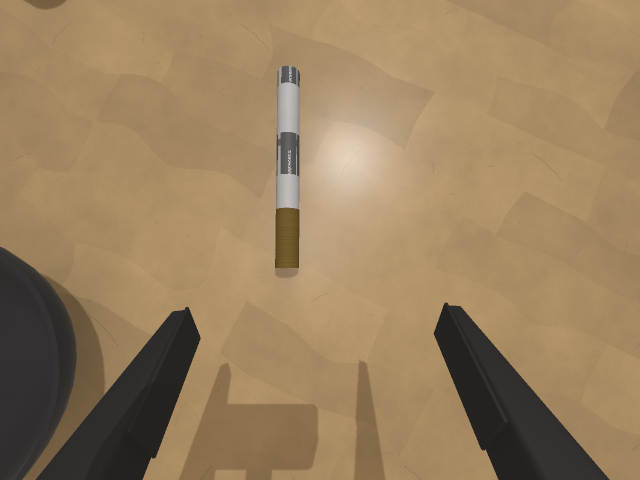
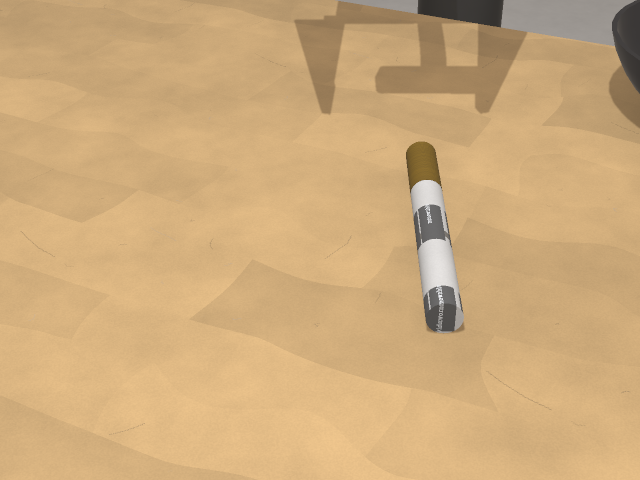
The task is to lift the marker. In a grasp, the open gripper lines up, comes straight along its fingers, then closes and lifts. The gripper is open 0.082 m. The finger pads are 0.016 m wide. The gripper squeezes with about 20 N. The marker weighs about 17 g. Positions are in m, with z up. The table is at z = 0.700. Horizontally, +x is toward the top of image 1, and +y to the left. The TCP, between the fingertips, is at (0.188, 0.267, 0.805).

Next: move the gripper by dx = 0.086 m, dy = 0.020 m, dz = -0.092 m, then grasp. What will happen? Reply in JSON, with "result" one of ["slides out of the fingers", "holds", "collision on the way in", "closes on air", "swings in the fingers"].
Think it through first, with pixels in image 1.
Open fingertips: (228, 167) and (348, 165)
Their height above the table: 0.013 m
Way in: clear.
The fingers overlap it by 0.010 m from their tips.
Width at the pads: 0.015 m
Once gripped, the pads press on it about 5° from head-on.
Weight: about 17 g
Center of mass: (287, 168)
The pads can hold that.
Answer: {"result": "holds"}

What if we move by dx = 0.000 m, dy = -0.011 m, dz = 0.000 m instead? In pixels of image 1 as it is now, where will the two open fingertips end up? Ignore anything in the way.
(226, 322) and (469, 318)

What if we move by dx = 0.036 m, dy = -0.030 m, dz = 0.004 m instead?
(283, 214) and (527, 210)

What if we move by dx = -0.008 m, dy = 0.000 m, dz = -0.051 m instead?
(236, 318) and (397, 315)

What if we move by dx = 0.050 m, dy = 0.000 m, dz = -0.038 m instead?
(232, 201) and (401, 199)

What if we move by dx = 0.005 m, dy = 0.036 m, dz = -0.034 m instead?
(147, 296) and (328, 293)

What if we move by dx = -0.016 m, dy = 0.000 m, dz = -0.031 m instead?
(223, 345) and (410, 341)

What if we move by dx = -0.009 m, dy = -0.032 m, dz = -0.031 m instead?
(296, 329) and (480, 325)

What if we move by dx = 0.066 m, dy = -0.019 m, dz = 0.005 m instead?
(253, 127) and (494, 125)
